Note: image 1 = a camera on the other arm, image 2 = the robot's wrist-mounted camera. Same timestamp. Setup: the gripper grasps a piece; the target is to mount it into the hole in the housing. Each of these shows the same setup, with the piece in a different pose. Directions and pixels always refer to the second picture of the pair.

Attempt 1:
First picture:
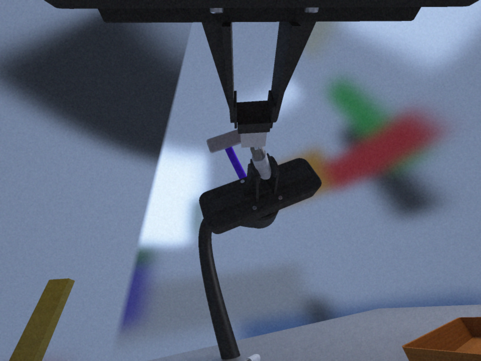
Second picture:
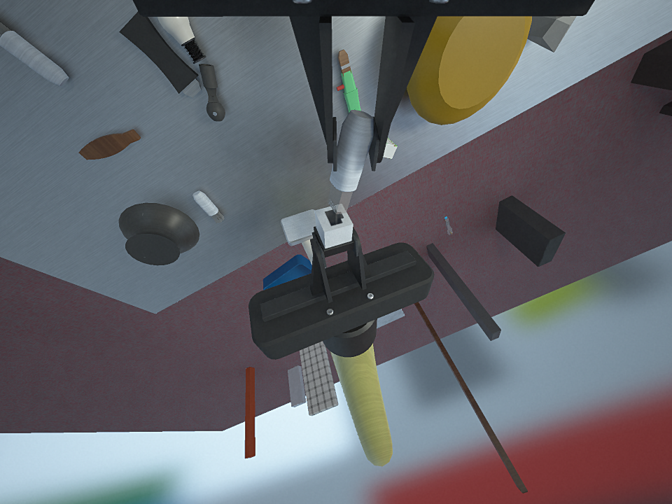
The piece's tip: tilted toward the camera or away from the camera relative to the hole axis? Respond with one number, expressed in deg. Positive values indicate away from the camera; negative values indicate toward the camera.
-10
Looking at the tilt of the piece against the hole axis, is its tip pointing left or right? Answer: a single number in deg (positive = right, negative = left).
-13
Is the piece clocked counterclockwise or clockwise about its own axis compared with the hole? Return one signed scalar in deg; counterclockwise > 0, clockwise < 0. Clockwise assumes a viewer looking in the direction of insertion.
6
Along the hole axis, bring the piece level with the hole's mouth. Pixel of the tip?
[336, 217]

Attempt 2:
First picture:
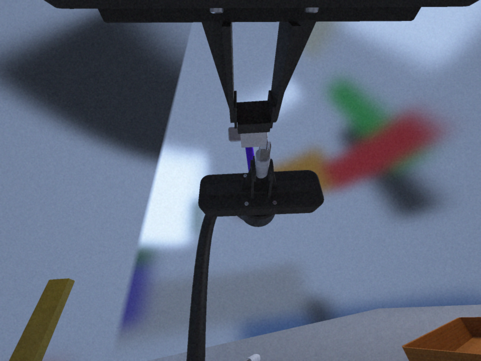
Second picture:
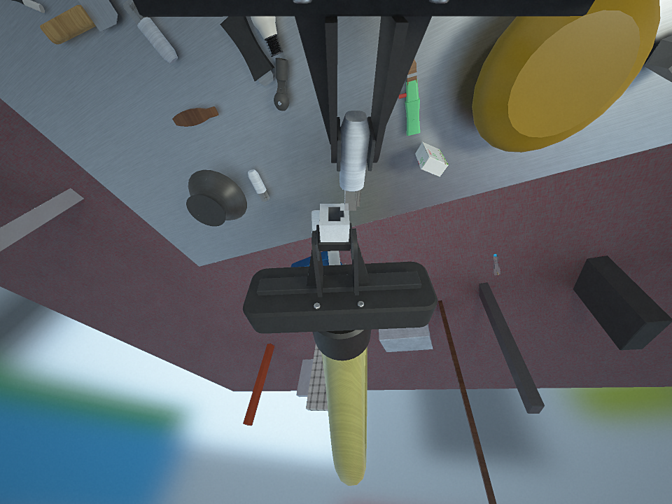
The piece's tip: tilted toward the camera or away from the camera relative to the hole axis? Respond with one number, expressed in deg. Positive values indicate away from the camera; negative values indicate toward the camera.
0
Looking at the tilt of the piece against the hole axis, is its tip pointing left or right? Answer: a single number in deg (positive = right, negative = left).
0
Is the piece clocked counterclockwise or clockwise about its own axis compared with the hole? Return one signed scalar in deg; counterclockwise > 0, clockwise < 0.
0
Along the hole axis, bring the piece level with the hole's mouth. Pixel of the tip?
[349, 212]

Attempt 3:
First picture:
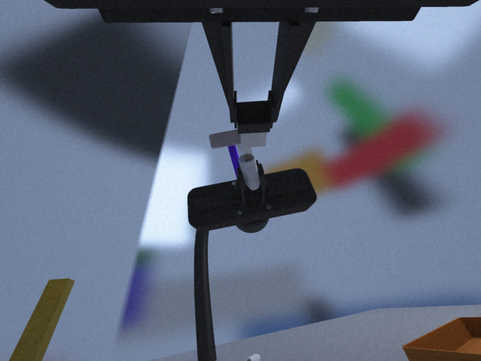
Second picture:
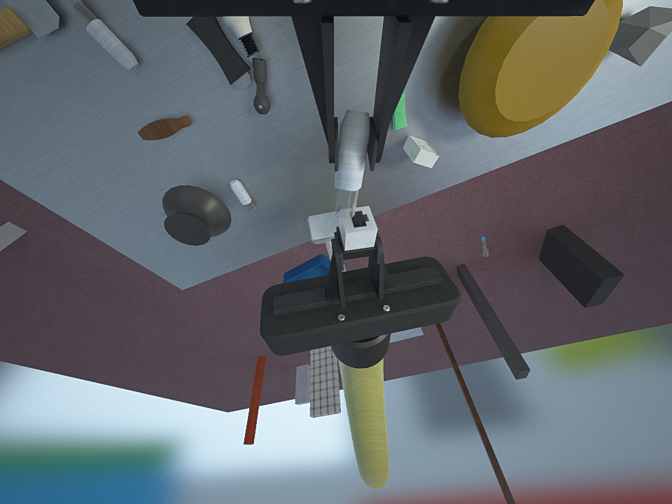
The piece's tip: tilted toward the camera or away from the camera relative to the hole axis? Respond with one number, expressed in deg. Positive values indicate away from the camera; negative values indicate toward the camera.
-24
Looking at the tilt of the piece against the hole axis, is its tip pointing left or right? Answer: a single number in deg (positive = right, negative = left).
-4
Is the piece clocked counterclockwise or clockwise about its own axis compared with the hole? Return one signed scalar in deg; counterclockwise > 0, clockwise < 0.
-33
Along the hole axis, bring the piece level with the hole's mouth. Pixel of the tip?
[343, 220]

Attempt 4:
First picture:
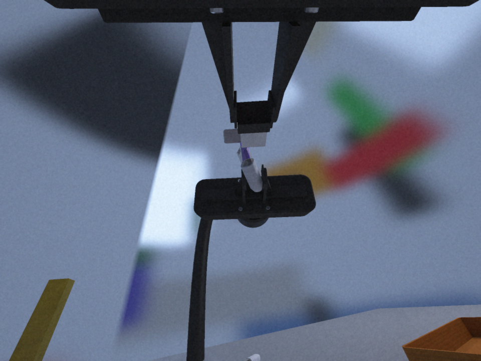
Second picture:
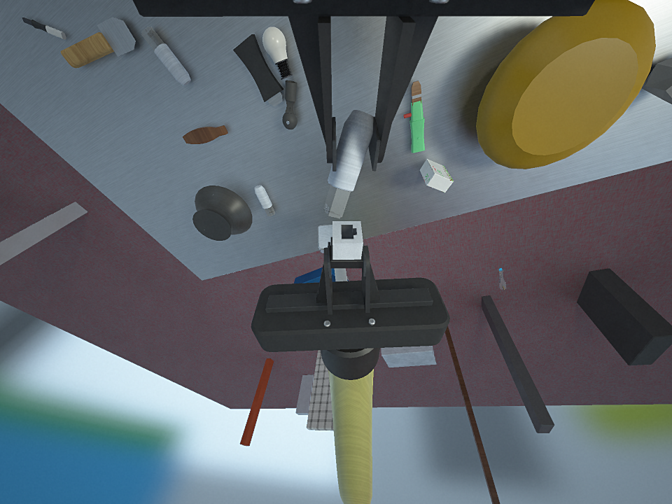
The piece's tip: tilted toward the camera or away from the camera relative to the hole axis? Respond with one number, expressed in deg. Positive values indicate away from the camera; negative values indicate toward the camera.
-27
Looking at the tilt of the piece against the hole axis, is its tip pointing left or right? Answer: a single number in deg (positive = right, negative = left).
-17
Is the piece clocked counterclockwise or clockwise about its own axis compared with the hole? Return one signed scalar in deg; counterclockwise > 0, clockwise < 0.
11
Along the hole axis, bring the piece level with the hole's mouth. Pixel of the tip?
[331, 237]

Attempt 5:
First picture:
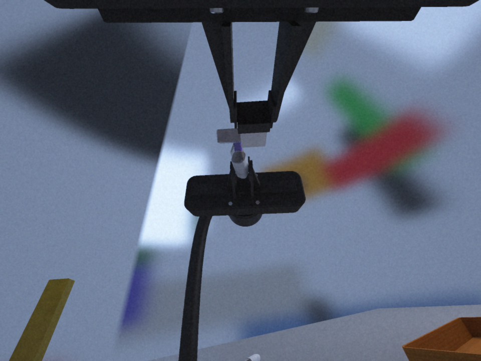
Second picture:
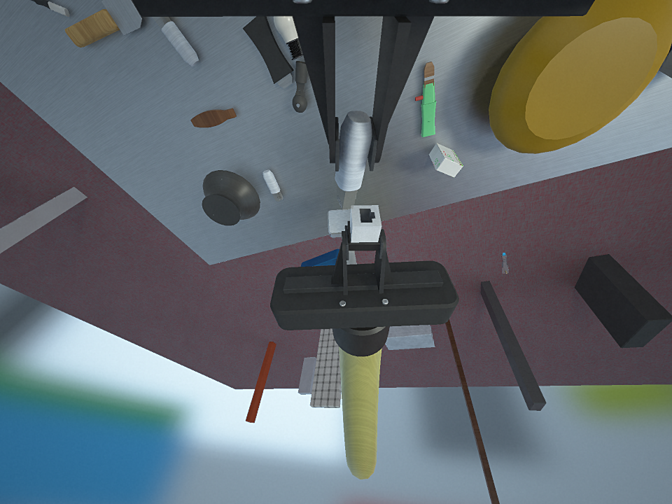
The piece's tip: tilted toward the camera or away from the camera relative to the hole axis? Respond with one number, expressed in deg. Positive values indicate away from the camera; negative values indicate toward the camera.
0
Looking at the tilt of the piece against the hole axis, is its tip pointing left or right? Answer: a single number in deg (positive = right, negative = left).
-6
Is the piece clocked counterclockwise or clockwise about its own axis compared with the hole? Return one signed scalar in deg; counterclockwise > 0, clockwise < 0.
18
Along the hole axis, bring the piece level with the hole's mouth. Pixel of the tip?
[343, 217]
